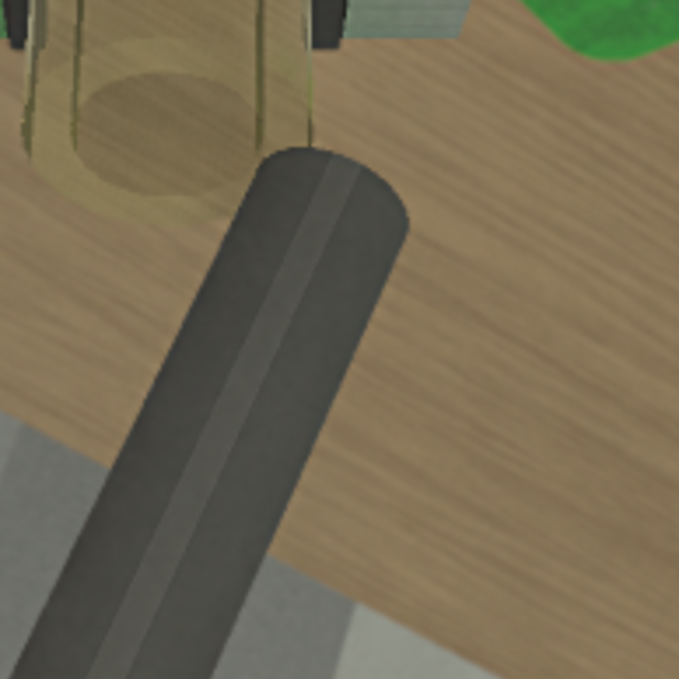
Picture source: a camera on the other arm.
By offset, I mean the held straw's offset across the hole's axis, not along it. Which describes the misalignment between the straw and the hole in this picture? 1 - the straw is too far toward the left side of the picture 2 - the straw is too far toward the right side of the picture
2
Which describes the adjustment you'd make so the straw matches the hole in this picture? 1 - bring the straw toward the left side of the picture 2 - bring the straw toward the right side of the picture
1
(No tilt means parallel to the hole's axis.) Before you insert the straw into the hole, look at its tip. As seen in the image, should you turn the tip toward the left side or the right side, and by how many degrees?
The left side, 21 degrees
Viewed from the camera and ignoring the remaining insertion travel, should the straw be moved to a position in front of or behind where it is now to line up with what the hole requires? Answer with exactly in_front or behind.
in_front
